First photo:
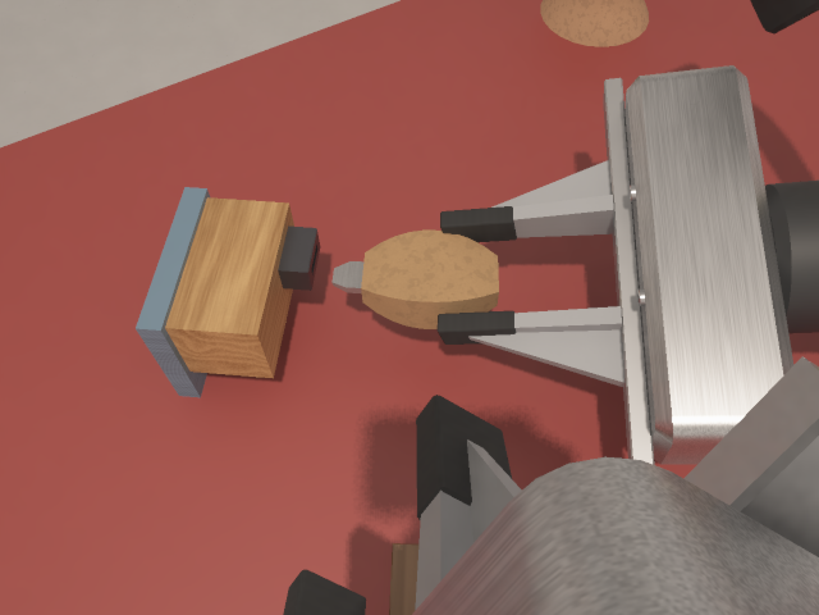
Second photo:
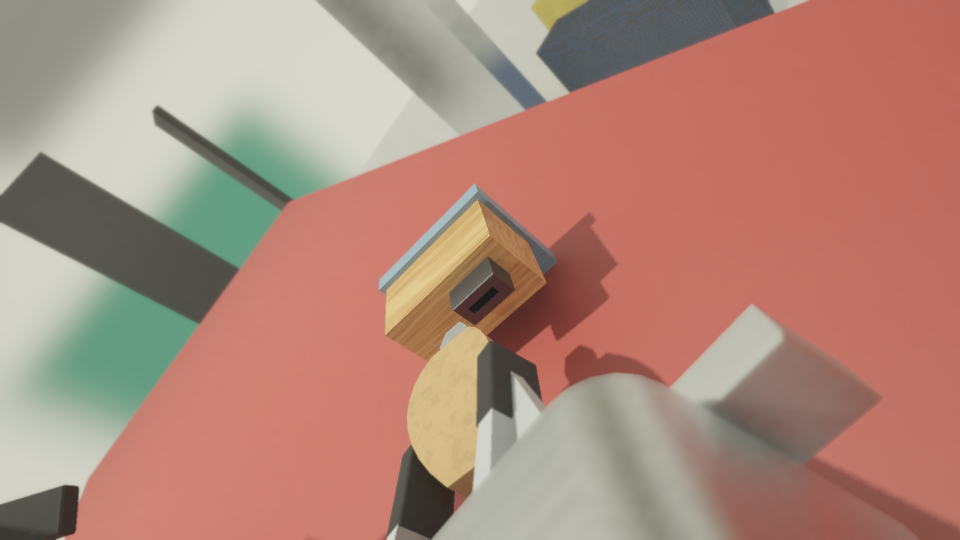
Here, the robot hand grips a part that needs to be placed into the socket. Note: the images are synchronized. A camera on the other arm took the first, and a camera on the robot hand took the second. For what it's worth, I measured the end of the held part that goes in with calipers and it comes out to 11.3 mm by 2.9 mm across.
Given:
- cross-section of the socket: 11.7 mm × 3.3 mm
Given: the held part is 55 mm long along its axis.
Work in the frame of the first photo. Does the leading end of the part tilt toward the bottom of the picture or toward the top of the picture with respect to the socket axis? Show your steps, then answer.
Leading end at [333, 276]
50 mm back along its center line: [481, 280]
If it were straight, that would be at [481, 287]
The difference has a component of 6.9 px toward the top of the picture
At about 2.99 px/mm, that's 6.9 / 2.99 = 2.3 mm
Its rear end leans asin(2.3 / 50) = 3° that way, so its leading end points toward the bottom of the picture
=> down
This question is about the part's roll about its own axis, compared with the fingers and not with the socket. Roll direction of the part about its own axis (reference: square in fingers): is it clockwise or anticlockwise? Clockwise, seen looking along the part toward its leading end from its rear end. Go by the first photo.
clockwise
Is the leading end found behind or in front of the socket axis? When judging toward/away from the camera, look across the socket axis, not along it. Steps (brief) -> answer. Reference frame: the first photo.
The first photo: leading end at [333, 276], socket at [314, 259]
The second photo: leading end at [454, 328], socket at [483, 300]
Let g be the gap along the axis, d the offset away from the first photo's camera, and s the offset downward in the first photo
s ≈ 5.5 mm
In the first photo it looks 6.6 mm out along the axis: 0.98 g + 0.19 d = 6.6
In the second photo it looks -11.4 mm across the axis (right is positive): 0.93 d - 0.37 s = -11.4
Solving: g = 8.7 mm, d = -10.1 mm
=> in front
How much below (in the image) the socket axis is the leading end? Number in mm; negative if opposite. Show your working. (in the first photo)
Leading end at [333, 276], socket at [314, 259]
Gap along the axis ≈ 8.7 mm
Pushed straight in, it lands at [307, 274]
Its miss has a component of 16.0 px toward the bottom of the picture
Scale that way ≈ 2.9 px/mm
Offset = 16.0 / 2.9 = 5.5 mm
=> 5.5
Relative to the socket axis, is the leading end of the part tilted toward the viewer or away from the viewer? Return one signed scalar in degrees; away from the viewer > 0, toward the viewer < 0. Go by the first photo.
-1
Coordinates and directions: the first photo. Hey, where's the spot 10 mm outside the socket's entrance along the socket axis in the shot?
[342, 261]
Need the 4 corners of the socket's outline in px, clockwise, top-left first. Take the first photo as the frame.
[316, 243], [317, 248], [312, 275], [311, 270]
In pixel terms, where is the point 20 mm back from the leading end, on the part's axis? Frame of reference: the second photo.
[462, 370]
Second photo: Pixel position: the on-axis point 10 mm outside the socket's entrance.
[488, 318]
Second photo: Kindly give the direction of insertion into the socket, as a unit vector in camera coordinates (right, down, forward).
[-0.14, -0.53, 0.84]
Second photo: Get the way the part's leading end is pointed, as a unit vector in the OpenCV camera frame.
[-0.16, -0.49, 0.86]
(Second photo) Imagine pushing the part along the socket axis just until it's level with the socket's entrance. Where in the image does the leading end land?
[451, 312]
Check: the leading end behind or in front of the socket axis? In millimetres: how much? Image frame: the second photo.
behind, 2.1 mm
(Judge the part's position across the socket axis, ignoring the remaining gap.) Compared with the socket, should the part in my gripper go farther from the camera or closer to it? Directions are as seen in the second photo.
It should go closer to the camera.
